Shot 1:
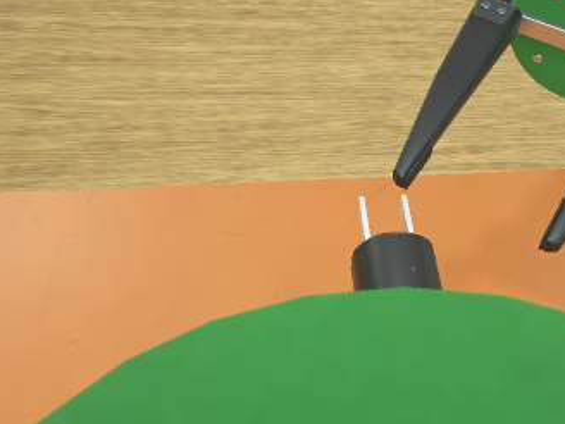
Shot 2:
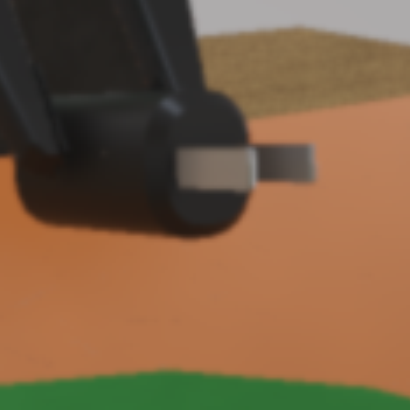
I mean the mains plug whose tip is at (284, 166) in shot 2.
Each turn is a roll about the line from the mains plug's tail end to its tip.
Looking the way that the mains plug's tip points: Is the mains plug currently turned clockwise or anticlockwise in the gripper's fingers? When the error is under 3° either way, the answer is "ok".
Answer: clockwise
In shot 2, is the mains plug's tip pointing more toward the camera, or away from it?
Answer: toward
